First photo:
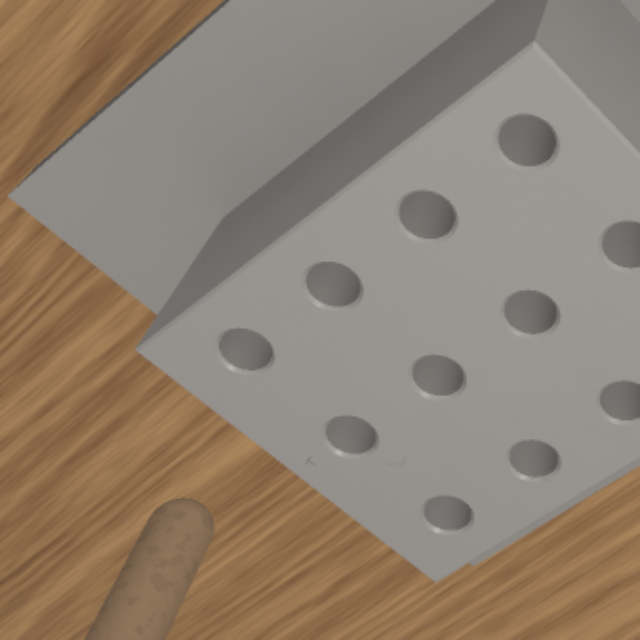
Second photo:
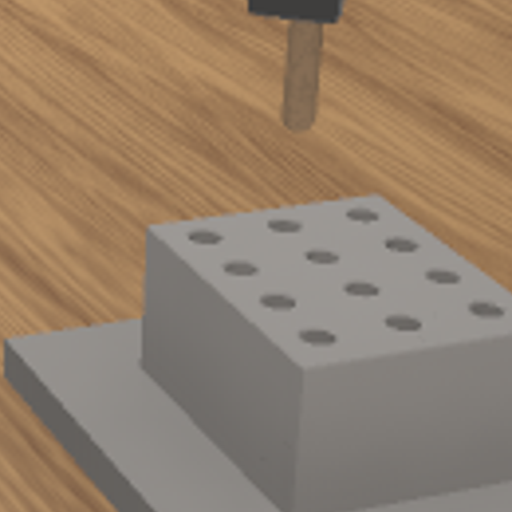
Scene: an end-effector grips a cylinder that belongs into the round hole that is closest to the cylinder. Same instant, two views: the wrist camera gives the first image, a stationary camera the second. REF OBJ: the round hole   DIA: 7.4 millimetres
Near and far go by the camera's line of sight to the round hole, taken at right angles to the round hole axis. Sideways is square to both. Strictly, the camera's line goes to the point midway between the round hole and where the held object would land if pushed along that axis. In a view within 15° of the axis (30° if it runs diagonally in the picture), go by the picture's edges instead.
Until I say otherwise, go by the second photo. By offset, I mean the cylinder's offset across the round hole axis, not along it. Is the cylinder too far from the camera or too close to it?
Too close to the camera, by 5.1 mm.
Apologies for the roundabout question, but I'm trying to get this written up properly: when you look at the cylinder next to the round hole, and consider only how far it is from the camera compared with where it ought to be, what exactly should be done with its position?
Move it farther from the camera
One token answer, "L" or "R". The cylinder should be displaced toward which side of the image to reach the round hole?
L
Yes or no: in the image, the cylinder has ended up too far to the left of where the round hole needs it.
No
